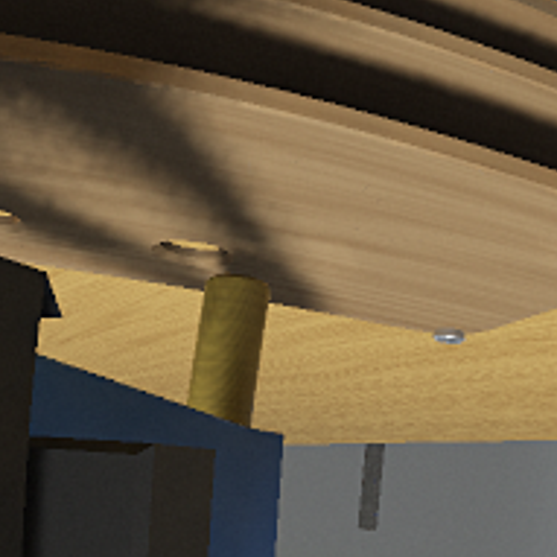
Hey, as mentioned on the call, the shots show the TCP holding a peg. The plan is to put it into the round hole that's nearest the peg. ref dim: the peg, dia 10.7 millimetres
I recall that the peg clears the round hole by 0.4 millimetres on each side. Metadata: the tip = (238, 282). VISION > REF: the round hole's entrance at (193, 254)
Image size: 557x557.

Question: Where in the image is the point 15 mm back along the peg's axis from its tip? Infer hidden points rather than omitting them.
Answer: (224, 371)
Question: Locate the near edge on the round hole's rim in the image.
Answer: (193, 244)
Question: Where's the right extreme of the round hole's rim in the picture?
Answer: (227, 258)
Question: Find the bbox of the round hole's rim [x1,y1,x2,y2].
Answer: [159, 243, 226, 264]
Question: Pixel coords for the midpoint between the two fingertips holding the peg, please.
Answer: (216, 495)
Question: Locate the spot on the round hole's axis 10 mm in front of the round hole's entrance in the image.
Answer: (184, 312)
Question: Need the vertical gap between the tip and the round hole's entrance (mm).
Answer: 4.4 mm
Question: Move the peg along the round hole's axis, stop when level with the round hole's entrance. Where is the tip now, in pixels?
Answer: (242, 256)
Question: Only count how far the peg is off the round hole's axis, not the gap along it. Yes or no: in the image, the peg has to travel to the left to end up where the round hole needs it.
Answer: Yes
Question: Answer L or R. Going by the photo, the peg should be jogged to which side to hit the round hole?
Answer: L
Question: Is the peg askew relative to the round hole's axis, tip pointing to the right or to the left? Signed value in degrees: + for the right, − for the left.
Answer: 1
